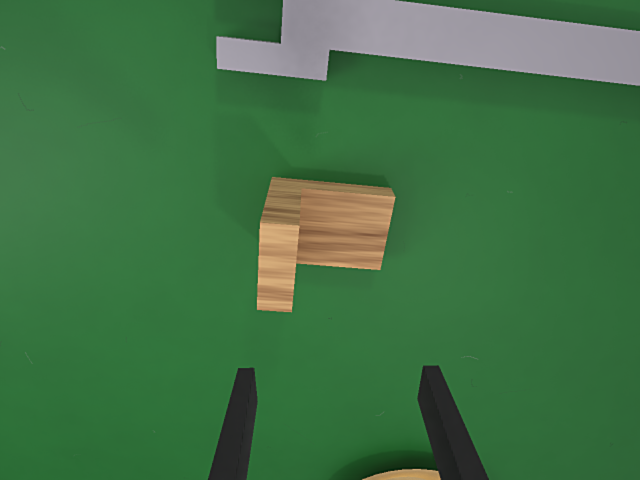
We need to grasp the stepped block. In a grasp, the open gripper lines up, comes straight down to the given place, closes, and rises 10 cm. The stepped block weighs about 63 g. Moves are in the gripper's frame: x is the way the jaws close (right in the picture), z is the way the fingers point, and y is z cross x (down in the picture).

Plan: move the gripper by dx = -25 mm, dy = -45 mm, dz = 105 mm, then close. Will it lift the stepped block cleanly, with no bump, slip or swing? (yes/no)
yes

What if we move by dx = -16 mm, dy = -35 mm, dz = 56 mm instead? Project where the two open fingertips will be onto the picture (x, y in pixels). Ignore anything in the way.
(231, 239) and (366, 238)
